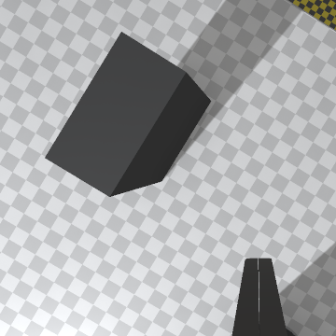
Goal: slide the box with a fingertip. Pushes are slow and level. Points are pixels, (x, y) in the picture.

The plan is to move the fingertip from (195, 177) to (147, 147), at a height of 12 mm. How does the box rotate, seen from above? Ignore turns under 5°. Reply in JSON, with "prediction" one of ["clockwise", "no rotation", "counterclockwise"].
{"prediction": "clockwise"}
